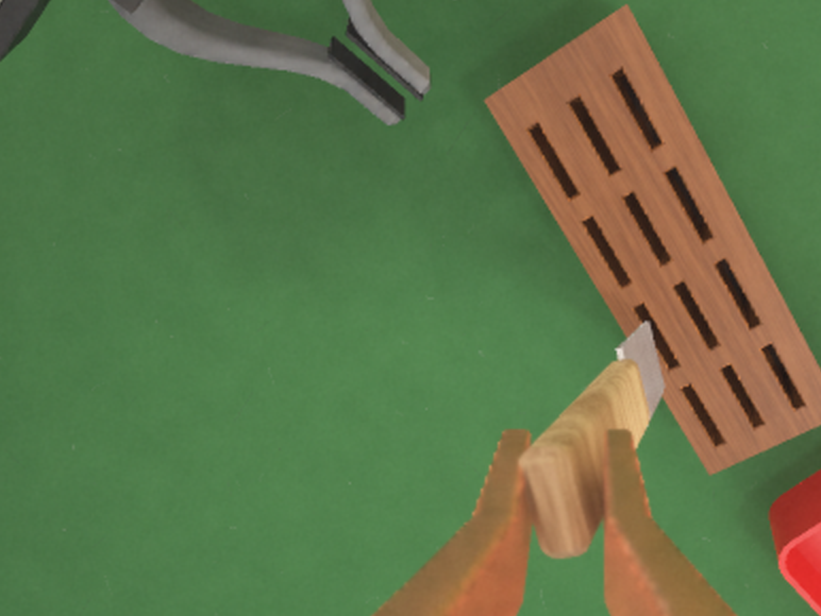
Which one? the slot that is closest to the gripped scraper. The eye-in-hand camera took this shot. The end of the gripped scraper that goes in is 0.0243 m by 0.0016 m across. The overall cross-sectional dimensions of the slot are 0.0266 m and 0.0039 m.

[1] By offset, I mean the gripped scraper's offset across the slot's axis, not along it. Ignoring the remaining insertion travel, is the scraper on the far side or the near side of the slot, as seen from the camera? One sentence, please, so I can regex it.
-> It is on the far side.
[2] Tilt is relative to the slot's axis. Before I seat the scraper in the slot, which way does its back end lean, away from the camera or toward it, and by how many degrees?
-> Toward the camera, by 9.0 degrees.
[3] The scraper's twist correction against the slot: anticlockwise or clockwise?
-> The twist correction is anticlockwise.
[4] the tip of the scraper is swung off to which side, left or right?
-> right
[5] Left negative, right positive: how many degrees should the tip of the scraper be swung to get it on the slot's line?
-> -5.7°
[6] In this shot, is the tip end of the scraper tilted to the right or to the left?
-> It's tilted to the right.
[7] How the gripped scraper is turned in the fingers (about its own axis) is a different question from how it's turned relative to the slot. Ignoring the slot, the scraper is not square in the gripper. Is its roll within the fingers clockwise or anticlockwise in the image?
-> Anticlockwise
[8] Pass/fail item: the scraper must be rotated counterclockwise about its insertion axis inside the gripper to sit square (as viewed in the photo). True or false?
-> False
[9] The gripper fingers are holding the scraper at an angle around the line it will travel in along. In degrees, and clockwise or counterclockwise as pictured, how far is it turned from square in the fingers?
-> 14.3 degrees, counterclockwise
